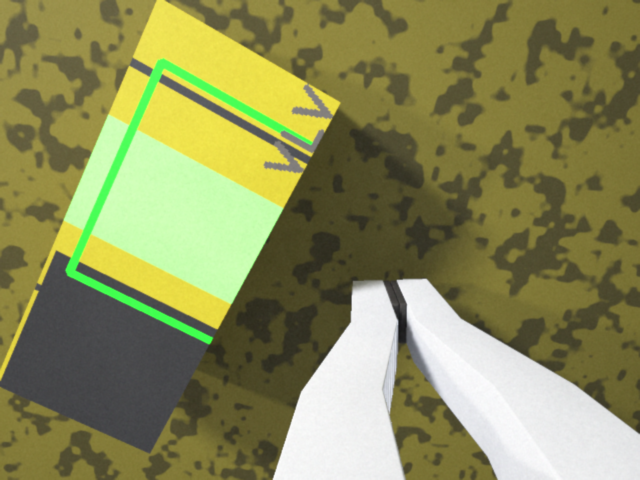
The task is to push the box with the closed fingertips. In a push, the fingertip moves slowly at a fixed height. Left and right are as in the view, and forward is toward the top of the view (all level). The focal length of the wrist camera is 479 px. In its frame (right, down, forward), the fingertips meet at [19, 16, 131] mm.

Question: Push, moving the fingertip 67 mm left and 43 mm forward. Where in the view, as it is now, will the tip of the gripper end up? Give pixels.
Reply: [127, 139]

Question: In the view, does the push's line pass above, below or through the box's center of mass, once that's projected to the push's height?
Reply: Above it

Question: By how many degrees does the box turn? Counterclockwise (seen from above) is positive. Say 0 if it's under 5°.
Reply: 54
